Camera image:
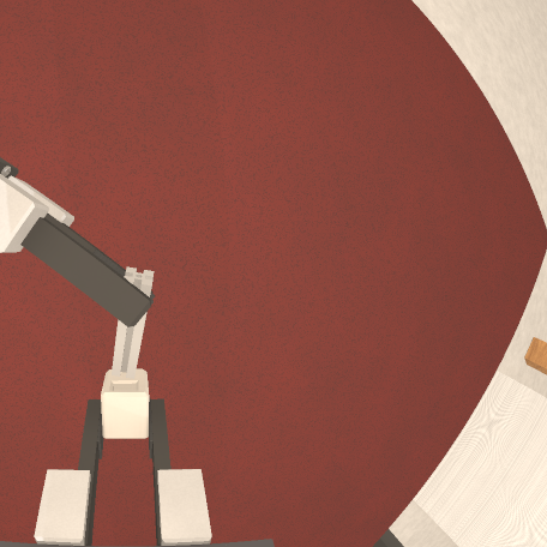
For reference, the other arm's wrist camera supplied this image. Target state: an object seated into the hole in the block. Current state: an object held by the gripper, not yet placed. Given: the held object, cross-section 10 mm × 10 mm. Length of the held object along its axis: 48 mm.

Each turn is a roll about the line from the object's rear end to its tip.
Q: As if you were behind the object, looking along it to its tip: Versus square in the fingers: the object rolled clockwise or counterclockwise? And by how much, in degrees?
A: 3° counterclockwise
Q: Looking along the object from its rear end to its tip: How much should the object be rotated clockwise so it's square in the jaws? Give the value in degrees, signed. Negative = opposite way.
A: +3
